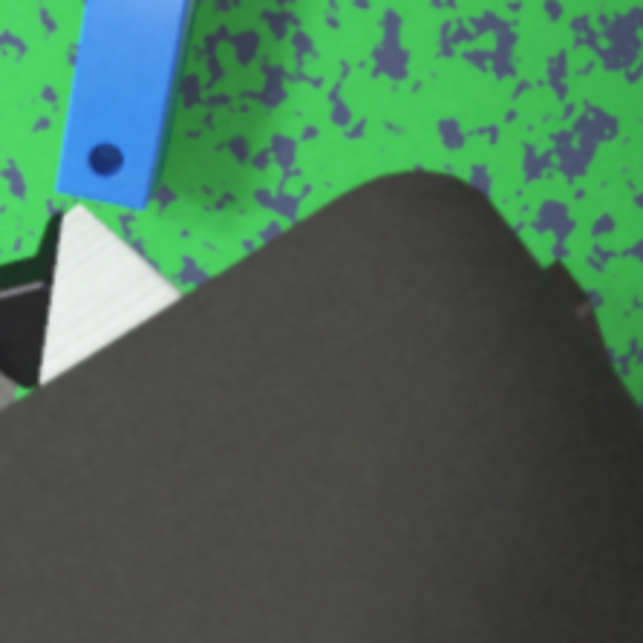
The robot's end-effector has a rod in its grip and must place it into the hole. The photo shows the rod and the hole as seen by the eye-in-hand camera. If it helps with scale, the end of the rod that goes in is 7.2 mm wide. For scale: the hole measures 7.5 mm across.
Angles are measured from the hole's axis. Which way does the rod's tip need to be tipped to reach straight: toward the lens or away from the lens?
Away from the lens, by 6°.

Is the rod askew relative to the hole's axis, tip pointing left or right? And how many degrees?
Left, 3°

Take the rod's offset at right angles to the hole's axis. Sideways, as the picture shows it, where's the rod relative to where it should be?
Too far left

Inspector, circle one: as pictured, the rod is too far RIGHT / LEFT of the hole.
Left

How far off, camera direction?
2.1 mm too far from the camera.

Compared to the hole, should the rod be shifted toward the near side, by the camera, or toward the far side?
Toward the near side, 2.1 mm.

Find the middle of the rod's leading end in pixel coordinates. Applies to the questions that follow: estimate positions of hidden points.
[66, 227]

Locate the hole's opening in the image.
[106, 161]

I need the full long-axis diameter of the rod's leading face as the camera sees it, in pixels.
32 px

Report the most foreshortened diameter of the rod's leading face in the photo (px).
28 px

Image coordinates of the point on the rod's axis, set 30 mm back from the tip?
[36, 326]

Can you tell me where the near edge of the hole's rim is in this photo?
[112, 145]

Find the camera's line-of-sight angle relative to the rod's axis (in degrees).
29°

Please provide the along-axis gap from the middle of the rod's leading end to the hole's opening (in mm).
36.6 mm

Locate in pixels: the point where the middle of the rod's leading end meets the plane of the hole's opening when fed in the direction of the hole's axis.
[91, 165]
